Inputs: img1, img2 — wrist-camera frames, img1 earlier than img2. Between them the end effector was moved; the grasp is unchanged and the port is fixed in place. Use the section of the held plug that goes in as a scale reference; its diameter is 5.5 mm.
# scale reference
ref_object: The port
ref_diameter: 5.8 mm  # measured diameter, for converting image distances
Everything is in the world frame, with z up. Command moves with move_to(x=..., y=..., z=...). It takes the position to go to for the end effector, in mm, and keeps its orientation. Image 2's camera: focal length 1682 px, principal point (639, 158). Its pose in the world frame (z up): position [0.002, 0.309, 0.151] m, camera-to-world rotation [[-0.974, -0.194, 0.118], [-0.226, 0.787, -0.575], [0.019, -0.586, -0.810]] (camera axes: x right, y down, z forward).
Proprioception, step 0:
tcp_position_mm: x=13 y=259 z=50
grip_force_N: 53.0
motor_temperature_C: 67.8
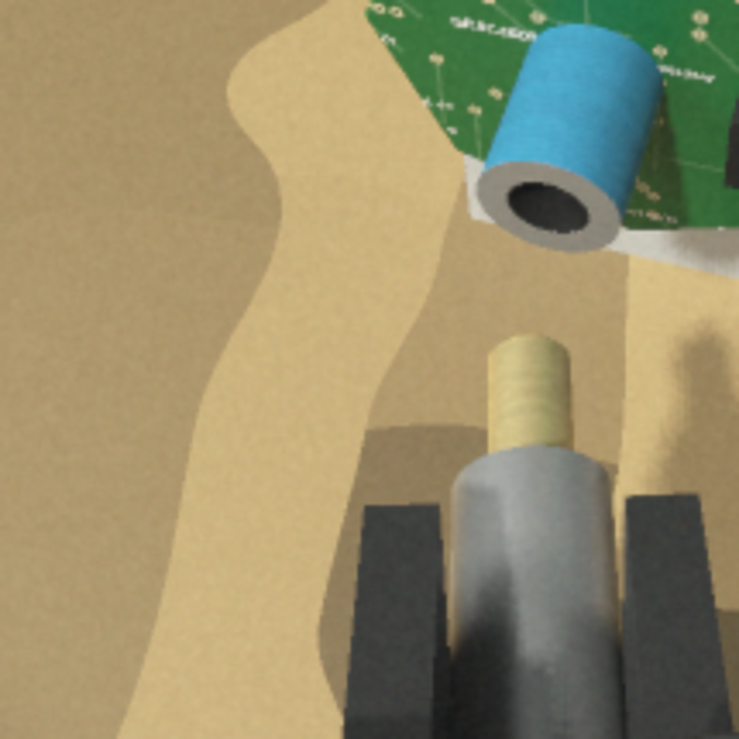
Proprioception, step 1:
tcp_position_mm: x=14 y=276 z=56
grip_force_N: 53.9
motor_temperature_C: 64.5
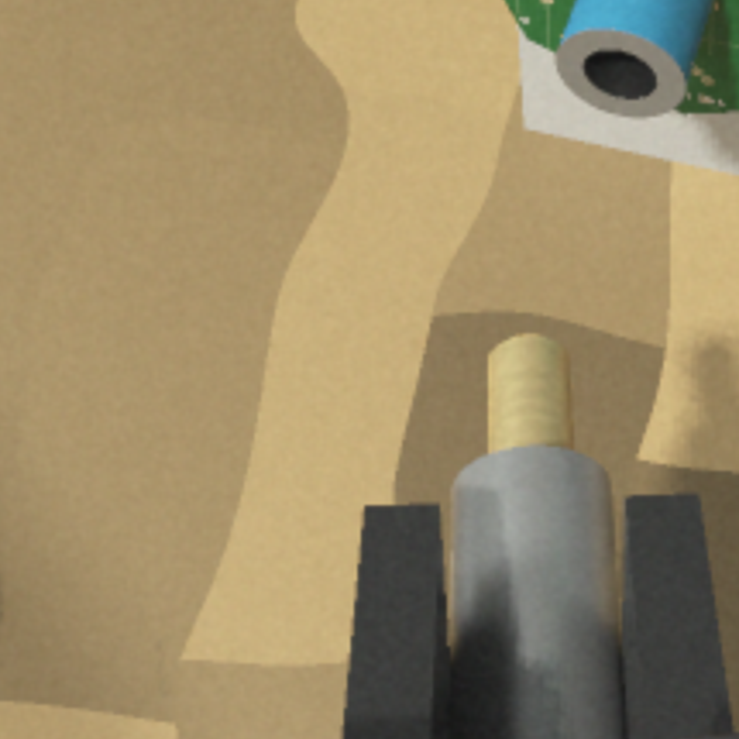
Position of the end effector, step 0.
x=13 y=259 z=50
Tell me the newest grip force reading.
53.9 N
